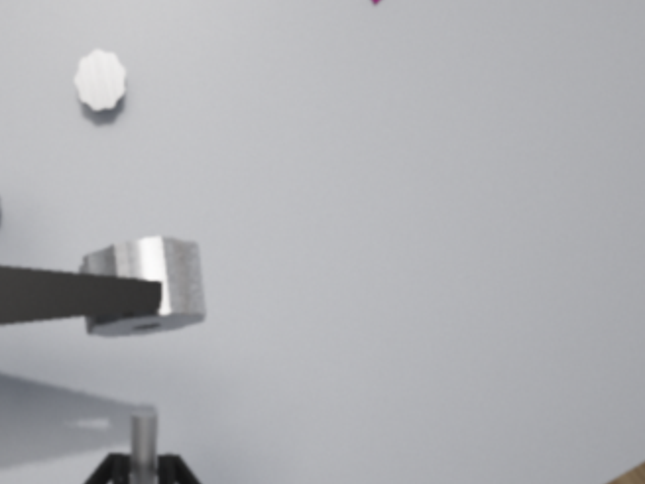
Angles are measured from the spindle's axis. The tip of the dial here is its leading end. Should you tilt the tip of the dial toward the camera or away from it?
away
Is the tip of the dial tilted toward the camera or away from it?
toward
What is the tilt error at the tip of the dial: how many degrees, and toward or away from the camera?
13° toward the camera
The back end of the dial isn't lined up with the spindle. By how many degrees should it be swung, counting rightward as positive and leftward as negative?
+8°
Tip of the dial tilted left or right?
Right
